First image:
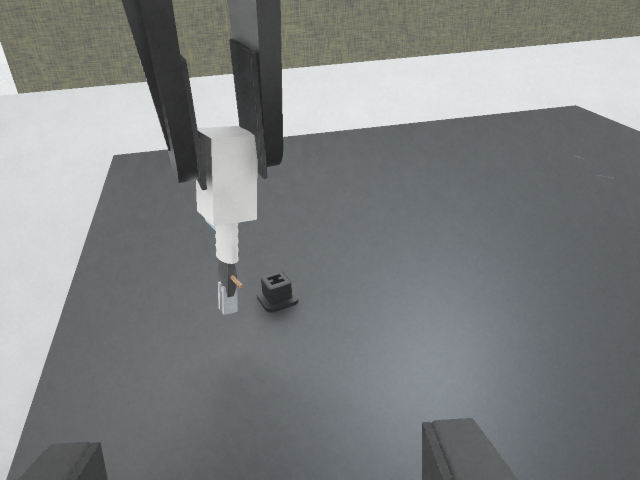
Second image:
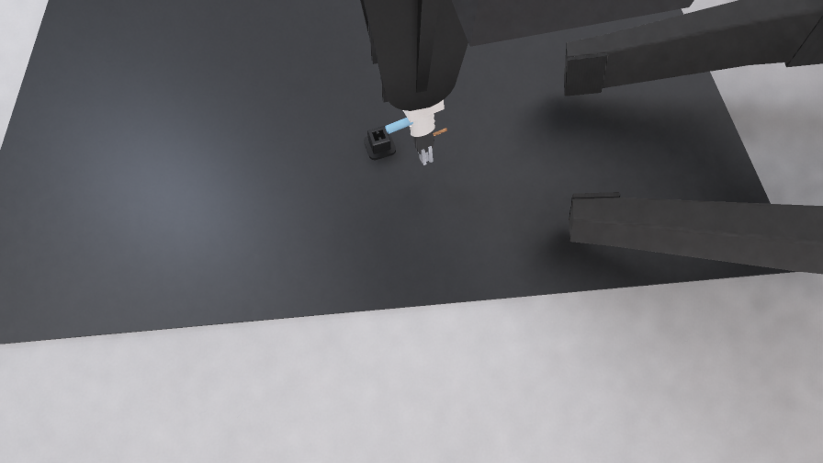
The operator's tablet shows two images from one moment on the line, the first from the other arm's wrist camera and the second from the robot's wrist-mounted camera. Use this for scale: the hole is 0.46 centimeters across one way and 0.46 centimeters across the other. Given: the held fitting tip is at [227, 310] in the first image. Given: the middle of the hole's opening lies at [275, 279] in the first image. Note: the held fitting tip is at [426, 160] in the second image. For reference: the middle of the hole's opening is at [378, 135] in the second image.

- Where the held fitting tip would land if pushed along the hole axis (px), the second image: [425, 166]
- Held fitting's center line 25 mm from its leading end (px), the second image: [420, 114]
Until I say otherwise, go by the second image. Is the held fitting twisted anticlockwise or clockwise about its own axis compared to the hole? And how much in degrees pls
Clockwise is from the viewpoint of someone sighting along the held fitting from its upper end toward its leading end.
Anticlockwise, 4°
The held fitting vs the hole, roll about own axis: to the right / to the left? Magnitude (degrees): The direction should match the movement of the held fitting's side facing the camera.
Right, 4°
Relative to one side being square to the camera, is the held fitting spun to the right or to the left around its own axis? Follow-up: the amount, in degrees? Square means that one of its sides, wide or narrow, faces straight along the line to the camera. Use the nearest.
Hard to tell from this view: probably between 2° left and 27° right. A closer look or another angle would help.
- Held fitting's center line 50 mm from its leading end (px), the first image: [225, 138]
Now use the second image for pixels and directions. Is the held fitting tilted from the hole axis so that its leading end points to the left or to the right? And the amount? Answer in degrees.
Right, 7°
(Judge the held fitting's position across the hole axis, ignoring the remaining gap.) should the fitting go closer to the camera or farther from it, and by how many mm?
farther from the camera, 15.2 mm
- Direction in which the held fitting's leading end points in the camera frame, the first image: [-0.06, 0.91, 0.40]
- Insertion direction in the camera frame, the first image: [0.03, 0.86, 0.52]
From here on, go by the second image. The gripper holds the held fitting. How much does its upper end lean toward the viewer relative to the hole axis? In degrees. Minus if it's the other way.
-6
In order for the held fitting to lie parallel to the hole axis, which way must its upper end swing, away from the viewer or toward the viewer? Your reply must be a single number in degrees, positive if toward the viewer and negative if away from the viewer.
6
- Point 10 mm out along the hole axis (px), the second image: [377, 120]
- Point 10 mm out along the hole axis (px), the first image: [273, 253]
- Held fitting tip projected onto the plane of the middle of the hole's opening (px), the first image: [229, 322]
